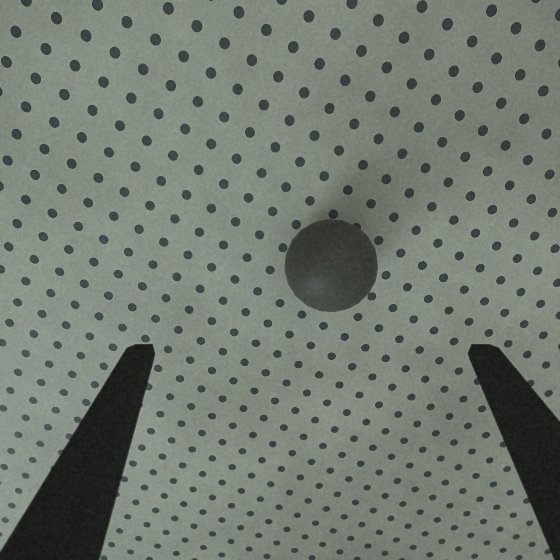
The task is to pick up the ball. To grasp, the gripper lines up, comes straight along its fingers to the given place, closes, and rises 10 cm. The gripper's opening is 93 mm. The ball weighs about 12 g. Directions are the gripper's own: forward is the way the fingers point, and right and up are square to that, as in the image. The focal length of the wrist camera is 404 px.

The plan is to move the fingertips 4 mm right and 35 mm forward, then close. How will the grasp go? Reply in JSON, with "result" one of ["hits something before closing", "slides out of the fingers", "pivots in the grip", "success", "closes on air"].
{"result": "success"}

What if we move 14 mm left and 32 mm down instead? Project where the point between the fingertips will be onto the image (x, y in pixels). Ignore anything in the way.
(267, 413)

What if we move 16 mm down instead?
(309, 383)

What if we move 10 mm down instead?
(310, 370)

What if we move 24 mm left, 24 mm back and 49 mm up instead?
(197, 260)

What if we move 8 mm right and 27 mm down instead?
(330, 403)

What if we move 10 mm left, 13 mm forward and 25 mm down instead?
(277, 369)

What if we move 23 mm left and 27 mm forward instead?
(240, 290)
